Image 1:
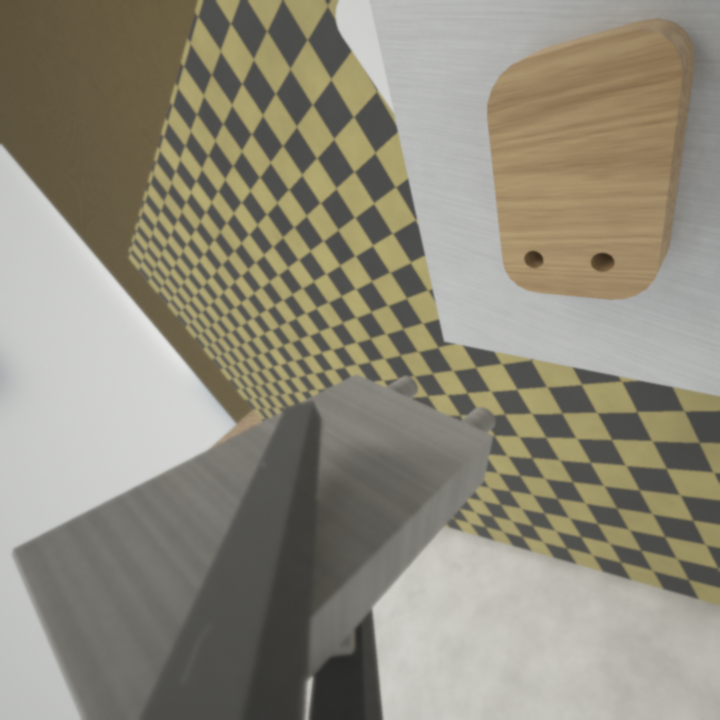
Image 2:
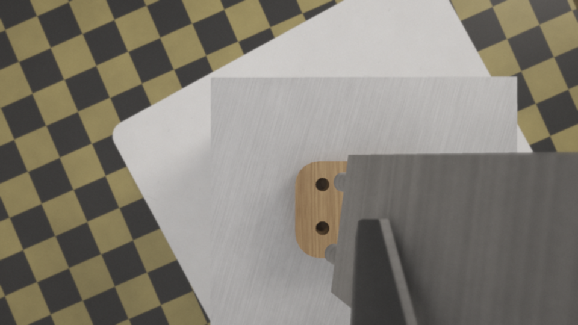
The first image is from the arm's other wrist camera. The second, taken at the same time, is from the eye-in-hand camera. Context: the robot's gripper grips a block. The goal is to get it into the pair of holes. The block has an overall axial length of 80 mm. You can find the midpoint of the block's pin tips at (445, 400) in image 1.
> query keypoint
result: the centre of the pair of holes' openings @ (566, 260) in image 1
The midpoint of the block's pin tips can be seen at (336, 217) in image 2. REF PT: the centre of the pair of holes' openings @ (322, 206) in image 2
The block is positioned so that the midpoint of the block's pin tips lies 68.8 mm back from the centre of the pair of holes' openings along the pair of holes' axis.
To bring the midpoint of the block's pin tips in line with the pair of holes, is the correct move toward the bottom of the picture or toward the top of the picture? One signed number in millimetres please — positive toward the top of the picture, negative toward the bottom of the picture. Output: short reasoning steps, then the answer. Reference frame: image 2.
Tip at (336, 217), pair of holes at (322, 206)
Gap along the axis ≈ 68.8 mm
Pushed straight in, it lands at (319, 197)
Its miss has a component of 9.1 px toward the top of the picture
Scale that way ≈ 2.11 px/mm
Offset = 9.1 / 2.11 = 4.3 mm
So: -4.3

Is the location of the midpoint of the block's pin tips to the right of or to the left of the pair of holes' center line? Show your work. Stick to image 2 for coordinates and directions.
Tip at (336, 217), pair of holes at (322, 206)
Gap along the axis ≈ 68.8 mm
Pushed straight in, it lands at (319, 197)
Its miss has a component of 2.6 px left
Scale that way ≈ 2.11 px/mm
Offset = 2.6 / 2.11 = 1.2 mm
So: left

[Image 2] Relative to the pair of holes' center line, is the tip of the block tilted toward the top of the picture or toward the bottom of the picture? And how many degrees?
up, 1°

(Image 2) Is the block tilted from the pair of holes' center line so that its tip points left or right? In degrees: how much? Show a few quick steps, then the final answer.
Tip at (336, 217)
50 mm back along its center line: (471, 263)
If it were straight, that would be at (374, 260)
The difference has a component of 103.2 px right
At about 6.26 px/mm, that's 103.2 / 6.26 = 16.5 mm
Its back end leans asin(16.5 / 50) = 19° that way, so its tip points left
So: left, 19°

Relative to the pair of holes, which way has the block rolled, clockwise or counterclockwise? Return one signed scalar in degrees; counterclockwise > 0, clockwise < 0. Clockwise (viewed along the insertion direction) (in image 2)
-8

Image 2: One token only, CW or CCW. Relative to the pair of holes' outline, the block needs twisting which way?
CCW

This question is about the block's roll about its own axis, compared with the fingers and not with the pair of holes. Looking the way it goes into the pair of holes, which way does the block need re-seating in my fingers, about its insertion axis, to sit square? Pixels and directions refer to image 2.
Counterclockwise

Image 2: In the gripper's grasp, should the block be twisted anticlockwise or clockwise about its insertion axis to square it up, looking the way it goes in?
Anticlockwise

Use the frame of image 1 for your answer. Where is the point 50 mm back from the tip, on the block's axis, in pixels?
(281, 521)

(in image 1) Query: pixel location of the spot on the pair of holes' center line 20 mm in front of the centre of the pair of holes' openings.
(541, 293)

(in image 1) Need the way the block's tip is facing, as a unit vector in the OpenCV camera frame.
[0.66, -0.31, 0.68]

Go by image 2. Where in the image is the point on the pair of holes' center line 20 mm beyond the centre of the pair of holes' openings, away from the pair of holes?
(326, 211)

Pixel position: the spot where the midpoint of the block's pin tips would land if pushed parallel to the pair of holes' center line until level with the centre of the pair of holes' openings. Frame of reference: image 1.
(552, 263)

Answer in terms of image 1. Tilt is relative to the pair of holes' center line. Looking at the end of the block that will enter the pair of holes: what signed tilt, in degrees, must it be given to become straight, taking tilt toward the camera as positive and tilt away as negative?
17°

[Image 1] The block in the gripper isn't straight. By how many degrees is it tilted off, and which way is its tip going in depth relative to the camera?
17°, tip away from the camera
